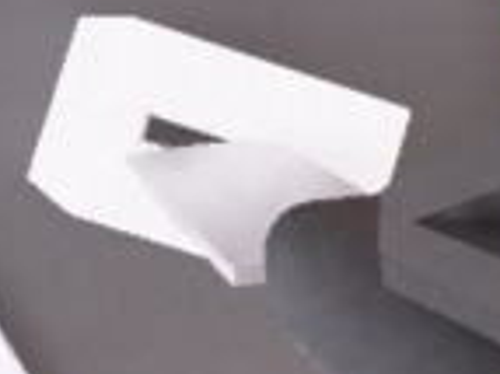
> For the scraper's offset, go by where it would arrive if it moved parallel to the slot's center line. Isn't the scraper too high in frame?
Yes
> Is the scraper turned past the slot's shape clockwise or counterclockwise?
counterclockwise
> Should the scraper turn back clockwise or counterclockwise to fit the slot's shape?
clockwise
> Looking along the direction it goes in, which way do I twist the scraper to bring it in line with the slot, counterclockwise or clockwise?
Twist it 24° clockwise.
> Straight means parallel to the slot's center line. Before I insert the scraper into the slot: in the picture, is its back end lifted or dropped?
Dropped
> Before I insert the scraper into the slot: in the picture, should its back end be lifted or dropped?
Lifted
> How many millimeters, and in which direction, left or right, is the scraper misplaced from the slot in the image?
5 mm, left
